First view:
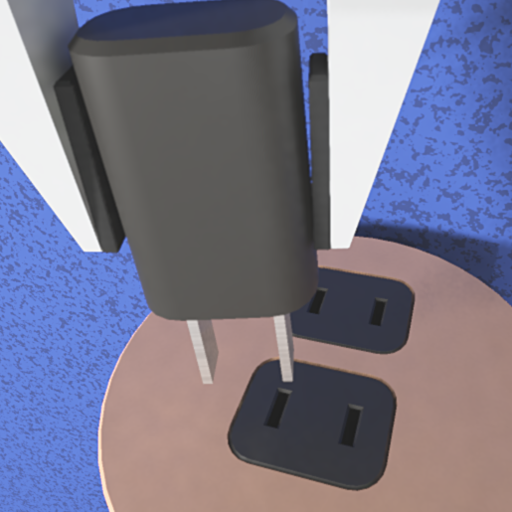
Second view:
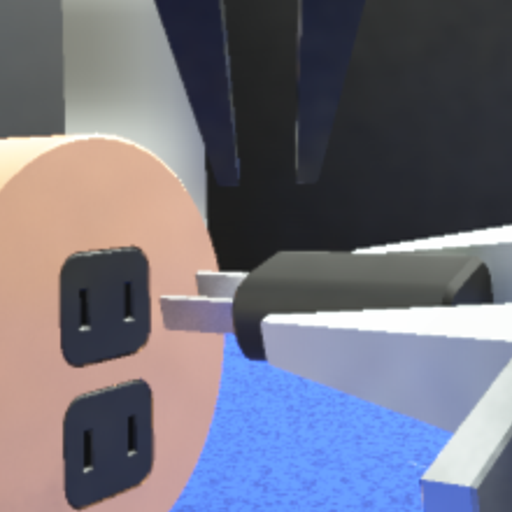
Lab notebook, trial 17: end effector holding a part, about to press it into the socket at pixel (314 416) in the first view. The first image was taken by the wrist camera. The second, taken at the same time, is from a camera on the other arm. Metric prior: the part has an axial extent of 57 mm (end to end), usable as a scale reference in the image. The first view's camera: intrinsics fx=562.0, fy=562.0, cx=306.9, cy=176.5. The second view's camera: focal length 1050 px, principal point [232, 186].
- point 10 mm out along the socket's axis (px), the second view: [149, 307]
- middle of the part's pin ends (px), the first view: [250, 367]
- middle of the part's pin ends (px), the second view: [180, 299]

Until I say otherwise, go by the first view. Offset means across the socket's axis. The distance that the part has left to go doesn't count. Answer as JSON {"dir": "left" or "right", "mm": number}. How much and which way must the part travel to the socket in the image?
{"dir": "right", "mm": 9.8}

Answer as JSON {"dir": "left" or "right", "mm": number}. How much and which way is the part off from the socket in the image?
{"dir": "left", "mm": 9.8}
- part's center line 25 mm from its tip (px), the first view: [227, 248]
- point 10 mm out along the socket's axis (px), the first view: [312, 377]
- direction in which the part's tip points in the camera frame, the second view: [-0.86, 0.01, 0.51]
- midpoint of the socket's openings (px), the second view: [107, 304]

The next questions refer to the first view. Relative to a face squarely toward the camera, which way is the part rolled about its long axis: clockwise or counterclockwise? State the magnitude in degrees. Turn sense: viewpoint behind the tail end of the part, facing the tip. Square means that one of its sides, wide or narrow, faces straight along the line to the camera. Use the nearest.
15° clockwise
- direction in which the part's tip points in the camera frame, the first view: [0.07, 0.85, 0.53]
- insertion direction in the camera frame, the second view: [-0.83, 0.01, 0.55]
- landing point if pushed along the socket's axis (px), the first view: [254, 403]
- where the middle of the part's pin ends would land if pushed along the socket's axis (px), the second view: [142, 297]

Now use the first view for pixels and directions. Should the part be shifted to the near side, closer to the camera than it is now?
Yes

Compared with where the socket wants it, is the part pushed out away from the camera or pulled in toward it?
Pushed out

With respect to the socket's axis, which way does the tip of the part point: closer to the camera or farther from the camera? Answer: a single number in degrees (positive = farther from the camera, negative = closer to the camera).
-1

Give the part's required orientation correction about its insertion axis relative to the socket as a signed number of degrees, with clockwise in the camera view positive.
15°

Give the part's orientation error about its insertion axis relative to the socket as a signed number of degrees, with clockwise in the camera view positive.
-15°
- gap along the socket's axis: 9.3 mm
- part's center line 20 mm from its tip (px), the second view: [272, 304]

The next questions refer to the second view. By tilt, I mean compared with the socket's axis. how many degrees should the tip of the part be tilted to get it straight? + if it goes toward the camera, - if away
-3°

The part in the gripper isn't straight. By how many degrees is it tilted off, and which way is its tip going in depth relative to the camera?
3°, tip toward the camera

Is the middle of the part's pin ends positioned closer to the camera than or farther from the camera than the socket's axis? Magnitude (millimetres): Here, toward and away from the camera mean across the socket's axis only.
10.3 mm farther

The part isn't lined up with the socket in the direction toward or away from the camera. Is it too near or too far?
Too far

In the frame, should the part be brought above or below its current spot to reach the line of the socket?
Below

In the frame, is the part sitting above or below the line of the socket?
Above
